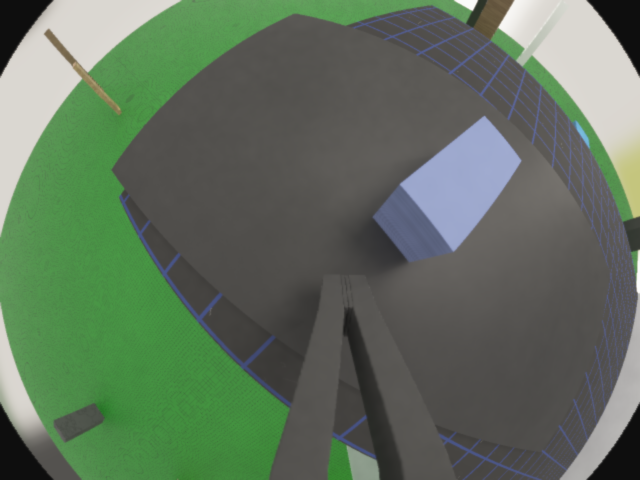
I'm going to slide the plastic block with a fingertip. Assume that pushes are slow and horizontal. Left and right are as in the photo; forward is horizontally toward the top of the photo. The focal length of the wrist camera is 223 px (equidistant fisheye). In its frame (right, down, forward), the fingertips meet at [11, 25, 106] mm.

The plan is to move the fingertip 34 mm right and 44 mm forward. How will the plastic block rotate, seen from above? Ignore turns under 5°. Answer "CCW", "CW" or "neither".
CW

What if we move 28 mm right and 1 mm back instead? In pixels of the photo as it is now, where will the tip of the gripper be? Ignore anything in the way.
[396, 291]
